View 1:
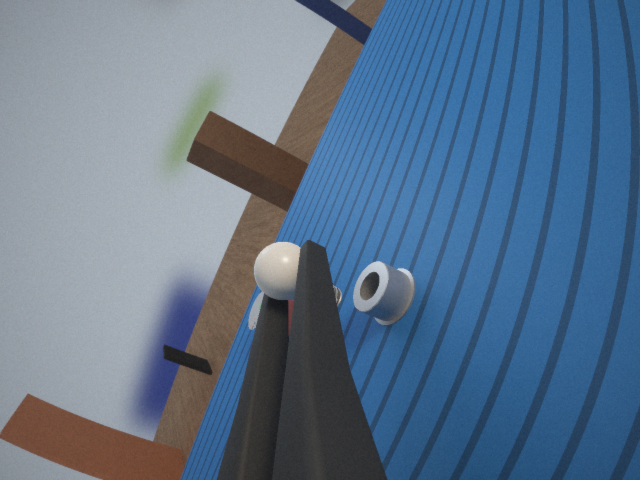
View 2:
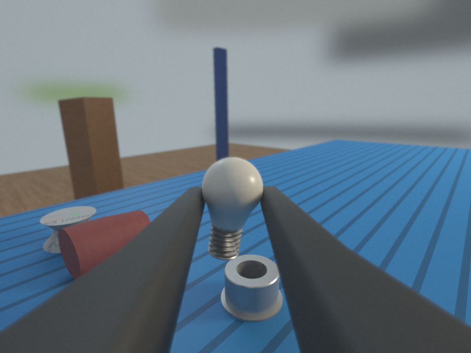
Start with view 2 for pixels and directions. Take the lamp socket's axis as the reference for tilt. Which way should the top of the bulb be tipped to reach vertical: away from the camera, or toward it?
toward
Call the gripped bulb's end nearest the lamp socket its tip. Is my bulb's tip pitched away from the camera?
No.
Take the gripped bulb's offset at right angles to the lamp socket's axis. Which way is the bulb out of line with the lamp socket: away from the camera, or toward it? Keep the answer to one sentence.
It is out of line toward the camera.
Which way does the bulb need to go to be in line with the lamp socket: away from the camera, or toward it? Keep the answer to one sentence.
It needs to go away from the camera.
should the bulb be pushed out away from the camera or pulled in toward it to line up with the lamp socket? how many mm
pushed out away from the camera, 6.6 mm
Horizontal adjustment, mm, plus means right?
12.9 mm
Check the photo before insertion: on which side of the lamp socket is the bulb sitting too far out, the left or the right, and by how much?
The left, 12.9 mm
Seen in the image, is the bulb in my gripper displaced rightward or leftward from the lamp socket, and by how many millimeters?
Leftward, 12.9 mm
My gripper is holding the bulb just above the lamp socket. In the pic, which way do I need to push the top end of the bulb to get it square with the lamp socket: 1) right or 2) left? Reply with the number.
2
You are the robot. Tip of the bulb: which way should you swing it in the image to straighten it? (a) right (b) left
a
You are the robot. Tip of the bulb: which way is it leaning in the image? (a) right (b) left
b
